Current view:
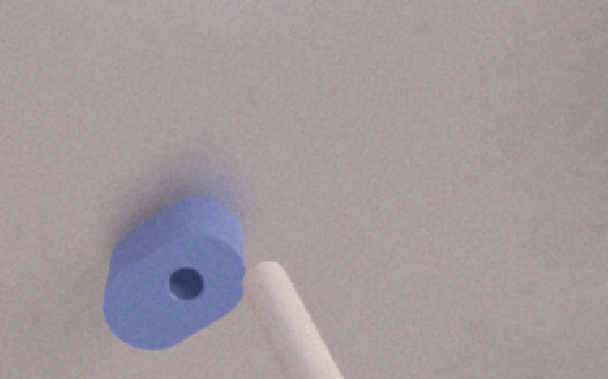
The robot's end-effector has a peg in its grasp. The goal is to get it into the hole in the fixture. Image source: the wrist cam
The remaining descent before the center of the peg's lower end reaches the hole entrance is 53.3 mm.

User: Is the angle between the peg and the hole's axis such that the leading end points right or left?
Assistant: left

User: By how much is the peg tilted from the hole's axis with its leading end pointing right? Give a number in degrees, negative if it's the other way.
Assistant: -13

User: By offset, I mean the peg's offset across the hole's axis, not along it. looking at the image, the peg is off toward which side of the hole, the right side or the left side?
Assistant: the right side

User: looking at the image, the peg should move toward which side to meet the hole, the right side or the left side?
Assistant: the left side

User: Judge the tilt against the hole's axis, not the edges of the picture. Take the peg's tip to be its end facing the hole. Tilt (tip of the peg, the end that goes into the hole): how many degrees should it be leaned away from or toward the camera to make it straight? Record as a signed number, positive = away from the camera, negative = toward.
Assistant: 8°

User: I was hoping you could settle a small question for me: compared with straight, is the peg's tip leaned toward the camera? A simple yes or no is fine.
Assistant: Yes

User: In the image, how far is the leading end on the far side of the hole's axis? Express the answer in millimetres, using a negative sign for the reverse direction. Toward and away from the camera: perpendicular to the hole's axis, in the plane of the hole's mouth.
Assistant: -27
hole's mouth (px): (185, 285)
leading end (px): (264, 281)
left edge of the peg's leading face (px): (242, 284)
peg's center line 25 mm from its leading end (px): (307, 365)
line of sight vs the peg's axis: 37°
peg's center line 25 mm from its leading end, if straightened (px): (272, 352)
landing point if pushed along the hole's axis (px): (251, 175)
